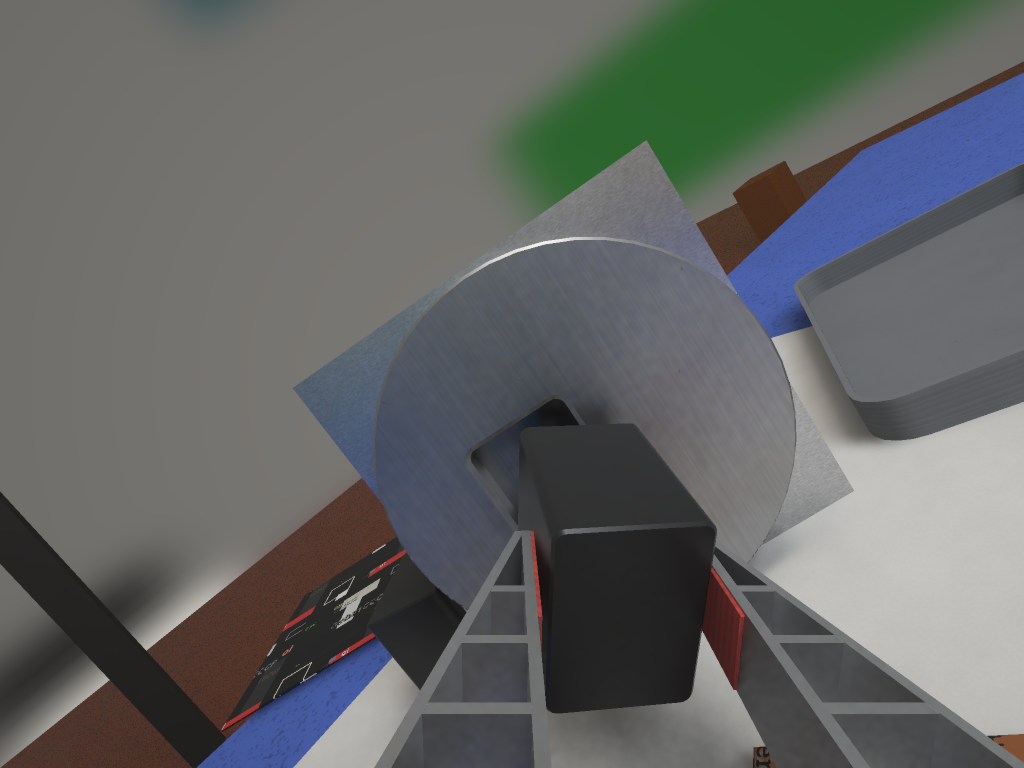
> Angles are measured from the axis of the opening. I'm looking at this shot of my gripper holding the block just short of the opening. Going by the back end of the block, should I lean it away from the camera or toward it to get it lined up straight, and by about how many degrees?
Toward the camera, 9°

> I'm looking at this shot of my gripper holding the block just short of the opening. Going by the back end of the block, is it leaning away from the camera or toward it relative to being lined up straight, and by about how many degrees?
Away from the camera, 9°

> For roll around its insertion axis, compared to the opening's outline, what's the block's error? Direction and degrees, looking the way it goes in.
Clockwise 34°

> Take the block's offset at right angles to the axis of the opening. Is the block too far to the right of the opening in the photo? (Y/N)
Y

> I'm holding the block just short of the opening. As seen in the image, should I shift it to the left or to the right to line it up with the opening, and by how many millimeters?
To the left, 5.2 mm

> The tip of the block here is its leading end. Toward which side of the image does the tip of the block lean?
Left
